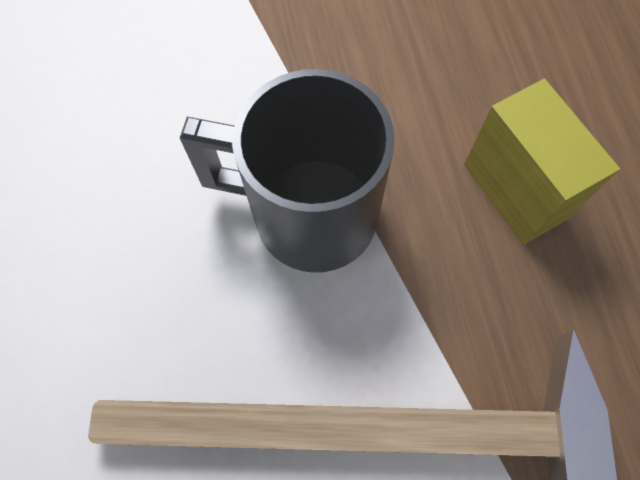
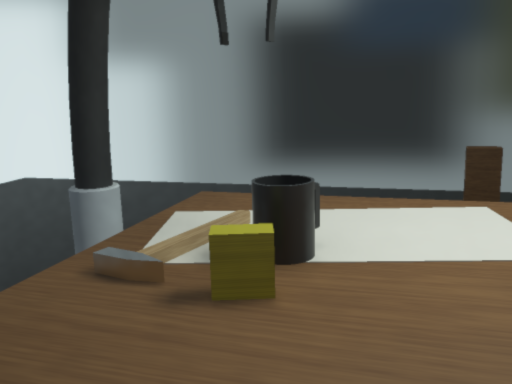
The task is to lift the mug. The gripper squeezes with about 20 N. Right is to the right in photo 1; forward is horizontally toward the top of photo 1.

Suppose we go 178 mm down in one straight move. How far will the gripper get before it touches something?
All the way
